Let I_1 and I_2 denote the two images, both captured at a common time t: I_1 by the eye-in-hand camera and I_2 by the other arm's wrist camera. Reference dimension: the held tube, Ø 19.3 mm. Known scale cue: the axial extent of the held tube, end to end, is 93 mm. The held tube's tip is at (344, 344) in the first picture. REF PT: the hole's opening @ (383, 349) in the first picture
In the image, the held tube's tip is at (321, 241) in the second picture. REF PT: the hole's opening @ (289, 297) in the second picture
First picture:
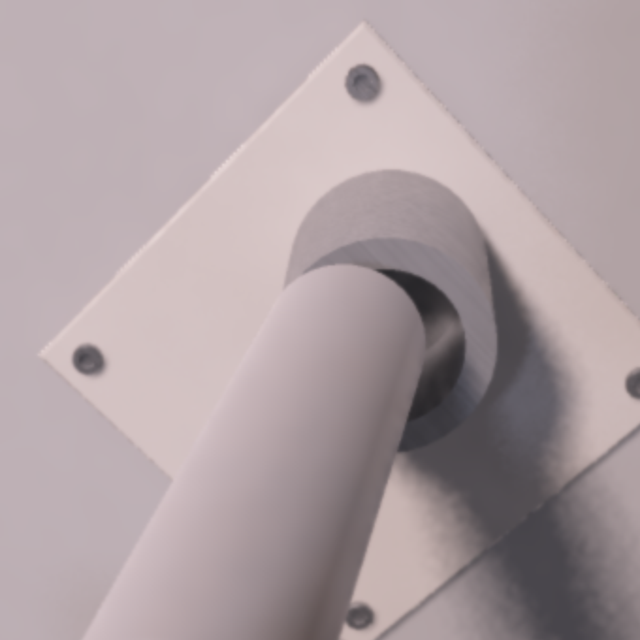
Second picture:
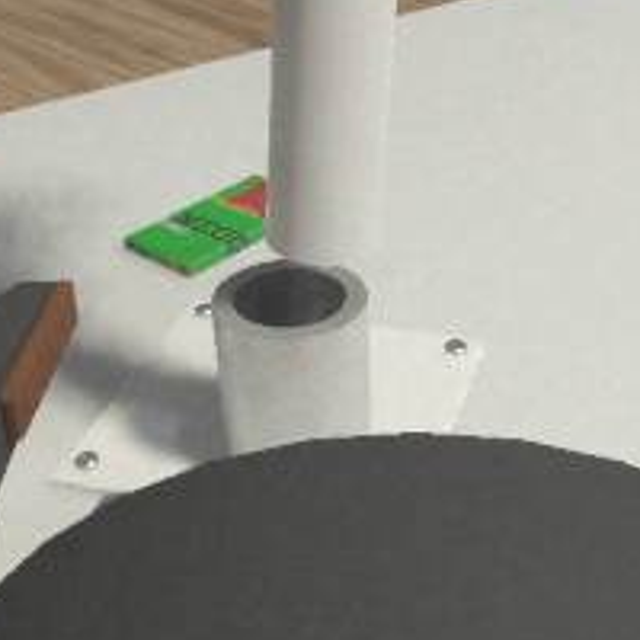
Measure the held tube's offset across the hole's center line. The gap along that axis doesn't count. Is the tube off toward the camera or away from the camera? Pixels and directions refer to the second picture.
toward the camera
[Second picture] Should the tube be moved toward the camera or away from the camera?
away from the camera
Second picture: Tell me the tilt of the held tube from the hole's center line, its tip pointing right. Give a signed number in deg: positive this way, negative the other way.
-5
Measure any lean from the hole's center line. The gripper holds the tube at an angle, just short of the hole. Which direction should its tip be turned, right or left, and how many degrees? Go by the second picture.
Right, 5 degrees
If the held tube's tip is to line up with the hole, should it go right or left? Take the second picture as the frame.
Left
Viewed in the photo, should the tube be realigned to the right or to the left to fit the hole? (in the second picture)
Left
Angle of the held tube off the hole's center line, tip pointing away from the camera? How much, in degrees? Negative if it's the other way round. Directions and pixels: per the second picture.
-3
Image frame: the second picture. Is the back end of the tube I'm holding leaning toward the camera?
No.
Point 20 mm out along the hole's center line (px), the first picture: (380, 406)
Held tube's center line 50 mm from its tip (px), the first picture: (268, 520)
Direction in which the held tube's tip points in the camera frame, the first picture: [0.22, -0.51, 0.83]
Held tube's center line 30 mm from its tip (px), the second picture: (330, 73)
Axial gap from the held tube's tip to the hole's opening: 12.5 mm
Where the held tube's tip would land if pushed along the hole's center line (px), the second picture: (324, 302)
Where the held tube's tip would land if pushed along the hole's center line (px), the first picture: (348, 311)
